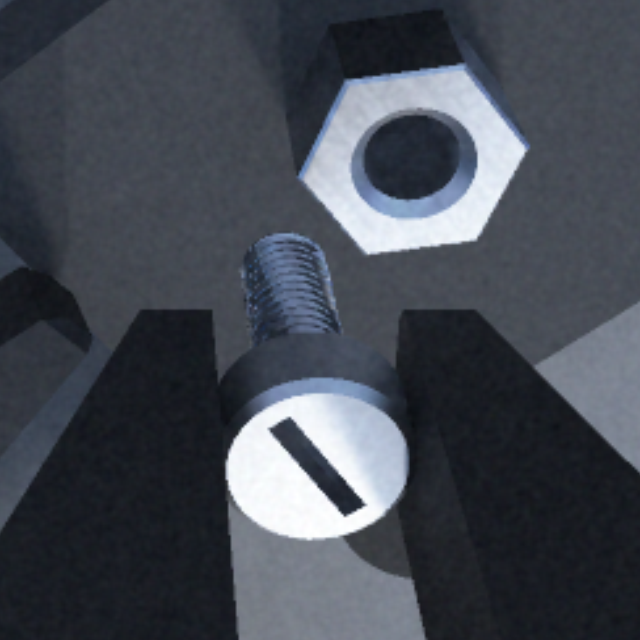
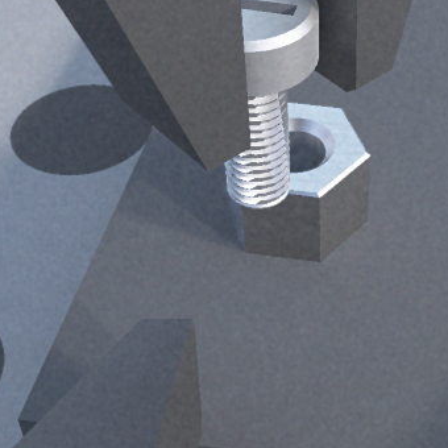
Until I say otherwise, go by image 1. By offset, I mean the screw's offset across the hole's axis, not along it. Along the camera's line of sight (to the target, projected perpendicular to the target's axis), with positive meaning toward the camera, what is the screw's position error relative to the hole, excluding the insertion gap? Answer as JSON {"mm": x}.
{"mm": -4.5}
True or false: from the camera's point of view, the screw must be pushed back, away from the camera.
False
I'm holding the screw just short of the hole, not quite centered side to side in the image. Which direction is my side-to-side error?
Leftward.
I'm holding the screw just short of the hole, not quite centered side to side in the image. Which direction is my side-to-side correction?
Rightward.
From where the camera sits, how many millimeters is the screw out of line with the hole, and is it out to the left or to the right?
13.6 mm, to the left
